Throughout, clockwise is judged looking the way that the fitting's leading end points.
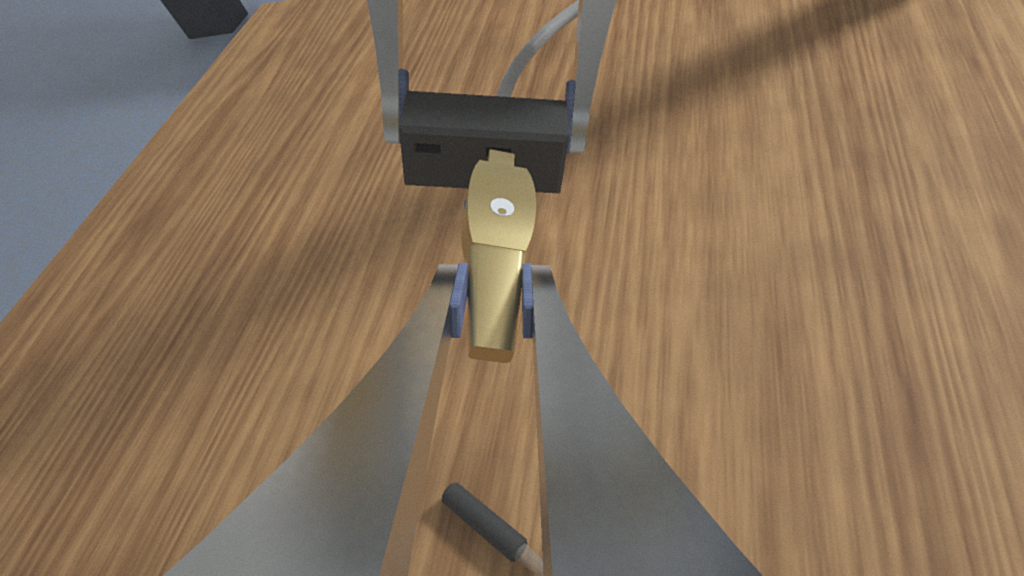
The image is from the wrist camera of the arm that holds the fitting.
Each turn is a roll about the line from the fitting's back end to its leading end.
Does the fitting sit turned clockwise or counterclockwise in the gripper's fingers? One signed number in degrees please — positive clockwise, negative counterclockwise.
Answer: +12
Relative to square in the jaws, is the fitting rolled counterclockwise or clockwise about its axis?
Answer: Clockwise
